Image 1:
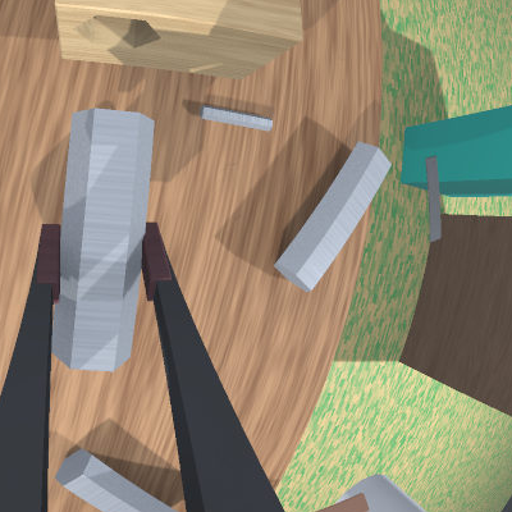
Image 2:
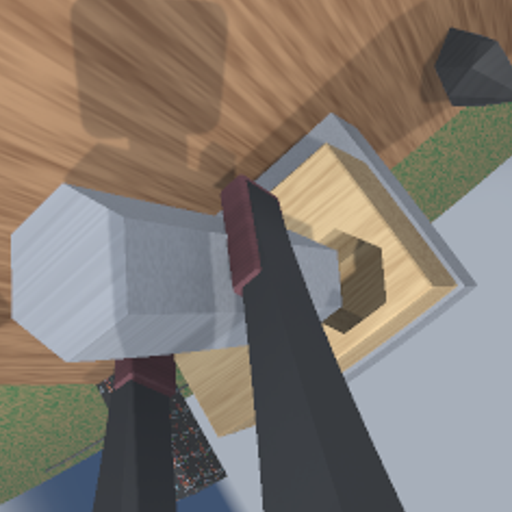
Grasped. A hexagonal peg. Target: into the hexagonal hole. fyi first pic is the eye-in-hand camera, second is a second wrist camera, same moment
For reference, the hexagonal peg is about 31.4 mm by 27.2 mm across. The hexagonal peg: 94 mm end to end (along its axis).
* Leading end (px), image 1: [113, 116]
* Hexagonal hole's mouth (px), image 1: [117, 33]
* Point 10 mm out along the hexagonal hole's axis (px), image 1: [115, 56]
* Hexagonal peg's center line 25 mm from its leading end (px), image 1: [107, 182]
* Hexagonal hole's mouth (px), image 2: [339, 281]
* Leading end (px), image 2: [295, 283]
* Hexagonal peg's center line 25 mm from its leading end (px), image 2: [254, 282]
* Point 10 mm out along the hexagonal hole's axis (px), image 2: [328, 280]
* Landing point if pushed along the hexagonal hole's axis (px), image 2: [337, 284]
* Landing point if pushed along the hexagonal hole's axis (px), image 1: [120, 33]
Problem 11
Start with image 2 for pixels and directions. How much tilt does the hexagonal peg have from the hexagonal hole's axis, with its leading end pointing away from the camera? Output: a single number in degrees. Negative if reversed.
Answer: 0.0
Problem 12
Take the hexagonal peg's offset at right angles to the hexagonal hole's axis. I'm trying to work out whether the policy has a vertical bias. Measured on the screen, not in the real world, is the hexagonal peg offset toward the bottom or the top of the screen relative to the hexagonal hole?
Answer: Bottom
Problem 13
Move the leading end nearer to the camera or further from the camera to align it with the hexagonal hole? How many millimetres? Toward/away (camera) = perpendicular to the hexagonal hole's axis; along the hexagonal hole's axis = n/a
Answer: Nearer, 1 mm
